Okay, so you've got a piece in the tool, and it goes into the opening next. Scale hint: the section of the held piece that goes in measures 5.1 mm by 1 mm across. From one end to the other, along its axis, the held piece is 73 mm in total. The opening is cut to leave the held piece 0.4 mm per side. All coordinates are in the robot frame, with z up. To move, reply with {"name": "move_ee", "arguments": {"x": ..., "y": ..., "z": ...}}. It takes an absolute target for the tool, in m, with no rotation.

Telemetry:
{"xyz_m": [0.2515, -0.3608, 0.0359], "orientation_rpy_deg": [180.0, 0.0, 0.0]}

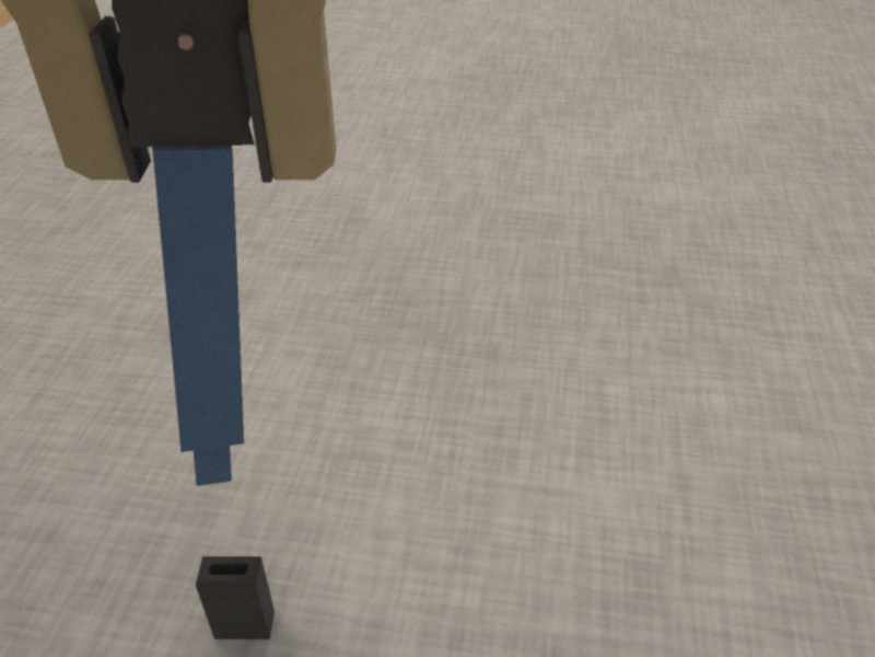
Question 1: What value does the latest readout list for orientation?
[180.0, 0.0, 0.0]

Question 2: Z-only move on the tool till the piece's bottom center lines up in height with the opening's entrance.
{"name": "move_ee", "arguments": {"x": 0.2515, "y": -0.3608, "z": 0.0227}}
